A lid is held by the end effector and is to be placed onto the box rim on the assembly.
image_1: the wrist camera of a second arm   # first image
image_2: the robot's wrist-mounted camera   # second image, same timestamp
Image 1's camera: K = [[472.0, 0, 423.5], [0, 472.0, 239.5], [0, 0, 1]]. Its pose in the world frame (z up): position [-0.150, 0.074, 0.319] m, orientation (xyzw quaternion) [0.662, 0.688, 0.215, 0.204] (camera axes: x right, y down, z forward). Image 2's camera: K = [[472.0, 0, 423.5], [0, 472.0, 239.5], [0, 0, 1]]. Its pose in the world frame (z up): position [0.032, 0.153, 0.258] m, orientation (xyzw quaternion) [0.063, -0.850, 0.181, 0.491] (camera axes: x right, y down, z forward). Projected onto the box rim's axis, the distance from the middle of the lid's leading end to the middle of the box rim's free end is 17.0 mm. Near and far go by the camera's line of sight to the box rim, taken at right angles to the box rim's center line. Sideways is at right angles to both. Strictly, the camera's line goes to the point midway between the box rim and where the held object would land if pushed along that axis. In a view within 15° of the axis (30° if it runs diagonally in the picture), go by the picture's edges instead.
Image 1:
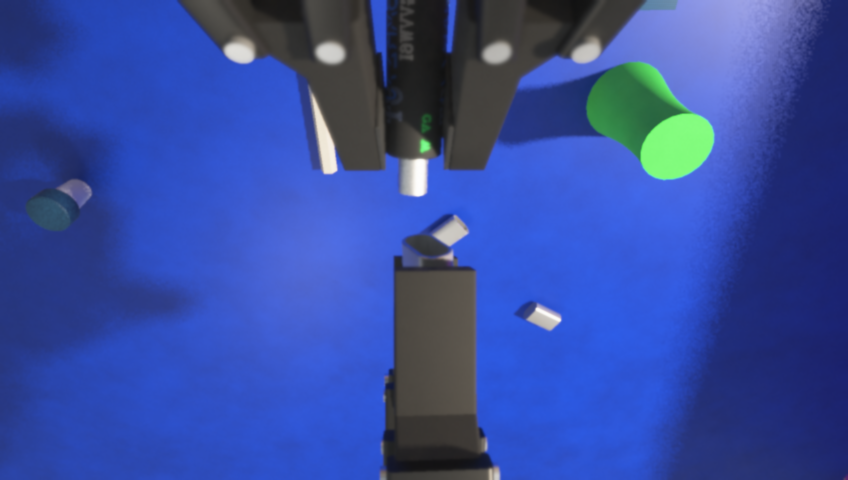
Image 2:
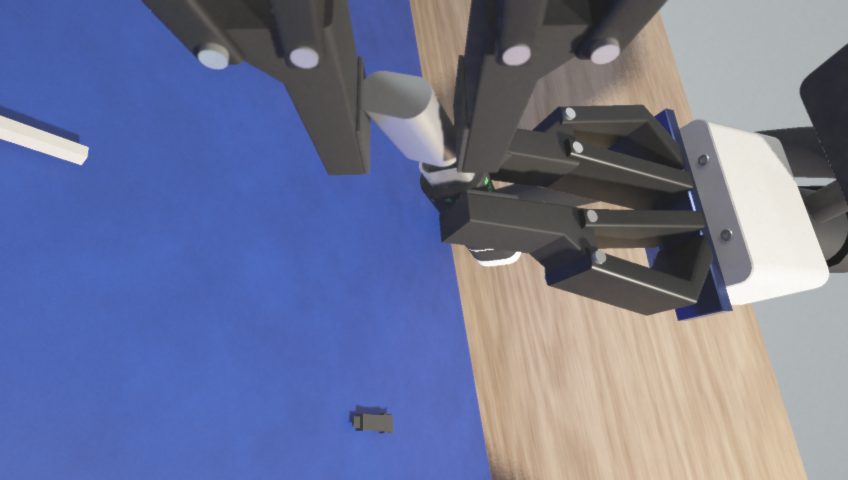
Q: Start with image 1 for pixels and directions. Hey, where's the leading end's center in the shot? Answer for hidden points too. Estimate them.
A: (426, 244)
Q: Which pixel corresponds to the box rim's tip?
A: (411, 186)
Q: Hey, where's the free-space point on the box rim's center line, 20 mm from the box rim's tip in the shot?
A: (409, 251)
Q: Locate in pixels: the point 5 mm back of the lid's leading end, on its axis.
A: (427, 260)
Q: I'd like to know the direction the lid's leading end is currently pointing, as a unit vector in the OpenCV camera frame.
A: [-0.04, -0.92, -0.40]
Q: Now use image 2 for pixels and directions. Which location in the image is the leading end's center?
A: (431, 145)
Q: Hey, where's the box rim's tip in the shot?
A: (442, 161)
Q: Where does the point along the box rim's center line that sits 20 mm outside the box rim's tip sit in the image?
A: (422, 127)
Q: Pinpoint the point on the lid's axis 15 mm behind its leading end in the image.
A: (412, 120)
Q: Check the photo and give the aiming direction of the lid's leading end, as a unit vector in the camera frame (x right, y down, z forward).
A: [0.33, 0.25, 0.91]
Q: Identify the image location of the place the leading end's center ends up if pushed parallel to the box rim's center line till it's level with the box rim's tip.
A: (447, 173)
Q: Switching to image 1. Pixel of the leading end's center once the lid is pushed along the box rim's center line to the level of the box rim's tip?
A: (428, 188)
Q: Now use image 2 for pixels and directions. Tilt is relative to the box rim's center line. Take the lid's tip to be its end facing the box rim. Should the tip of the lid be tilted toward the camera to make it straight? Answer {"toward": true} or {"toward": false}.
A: {"toward": true}
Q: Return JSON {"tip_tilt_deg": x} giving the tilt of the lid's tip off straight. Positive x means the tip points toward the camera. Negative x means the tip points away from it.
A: {"tip_tilt_deg": -4}
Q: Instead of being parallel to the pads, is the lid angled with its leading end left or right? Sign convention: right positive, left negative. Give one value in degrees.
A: 20
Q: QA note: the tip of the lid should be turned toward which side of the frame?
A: Left
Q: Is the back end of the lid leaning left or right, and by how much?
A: Left, 2°
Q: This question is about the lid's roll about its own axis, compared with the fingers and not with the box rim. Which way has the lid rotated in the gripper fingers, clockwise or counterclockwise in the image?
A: Clockwise
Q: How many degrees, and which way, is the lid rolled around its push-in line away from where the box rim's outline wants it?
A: 25° clockwise.
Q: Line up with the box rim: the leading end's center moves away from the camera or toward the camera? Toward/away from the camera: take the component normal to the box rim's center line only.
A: Away
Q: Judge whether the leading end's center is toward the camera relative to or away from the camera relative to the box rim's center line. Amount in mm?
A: 4.9 mm toward
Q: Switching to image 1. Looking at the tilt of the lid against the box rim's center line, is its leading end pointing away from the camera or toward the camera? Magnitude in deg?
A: 1° toward
